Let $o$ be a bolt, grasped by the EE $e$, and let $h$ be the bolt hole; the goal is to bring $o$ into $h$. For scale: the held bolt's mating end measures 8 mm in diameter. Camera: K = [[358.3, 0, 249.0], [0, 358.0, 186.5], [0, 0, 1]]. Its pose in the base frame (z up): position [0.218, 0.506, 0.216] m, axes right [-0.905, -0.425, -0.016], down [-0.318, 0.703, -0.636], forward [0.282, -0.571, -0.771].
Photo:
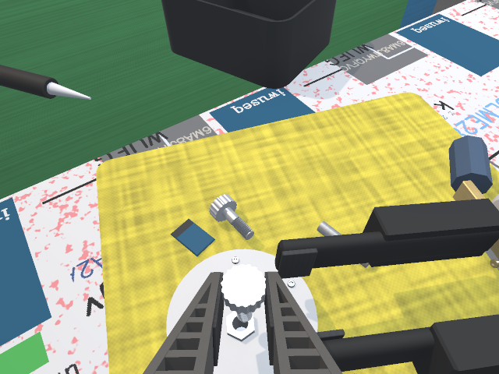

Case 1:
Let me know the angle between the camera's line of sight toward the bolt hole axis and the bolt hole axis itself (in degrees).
19
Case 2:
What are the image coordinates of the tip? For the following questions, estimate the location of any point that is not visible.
(244, 314)
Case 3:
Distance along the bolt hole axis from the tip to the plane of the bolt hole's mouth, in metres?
0.0130 m
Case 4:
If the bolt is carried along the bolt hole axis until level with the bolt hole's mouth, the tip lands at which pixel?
(245, 323)
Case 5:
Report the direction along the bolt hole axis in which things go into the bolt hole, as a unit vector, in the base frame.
[0.00, 0.00, -1.00]
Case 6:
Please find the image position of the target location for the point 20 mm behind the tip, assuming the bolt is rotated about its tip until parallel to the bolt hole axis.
(243, 298)
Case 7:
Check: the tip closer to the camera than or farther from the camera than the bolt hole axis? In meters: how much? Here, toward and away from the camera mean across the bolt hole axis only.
0.0004 m closer
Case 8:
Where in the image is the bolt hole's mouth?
(240, 323)
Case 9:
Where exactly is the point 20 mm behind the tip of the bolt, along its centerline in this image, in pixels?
(244, 298)
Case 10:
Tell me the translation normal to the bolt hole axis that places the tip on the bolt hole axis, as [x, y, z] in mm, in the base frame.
[2.4, 1.0, 0.0]
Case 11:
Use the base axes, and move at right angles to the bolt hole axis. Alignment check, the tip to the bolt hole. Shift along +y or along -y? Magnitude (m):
0.0010 m +y
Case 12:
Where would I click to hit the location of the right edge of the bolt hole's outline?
(248, 322)
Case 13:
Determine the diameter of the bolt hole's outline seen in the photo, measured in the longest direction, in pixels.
16
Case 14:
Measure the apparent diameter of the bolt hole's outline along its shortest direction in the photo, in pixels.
16
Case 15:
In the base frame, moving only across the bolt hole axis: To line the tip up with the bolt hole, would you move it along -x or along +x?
+x
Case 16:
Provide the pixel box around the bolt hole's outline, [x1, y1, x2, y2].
[232, 315, 248, 331]
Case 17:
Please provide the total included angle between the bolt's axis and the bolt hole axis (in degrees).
1
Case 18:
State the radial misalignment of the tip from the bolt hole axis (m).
0.0026
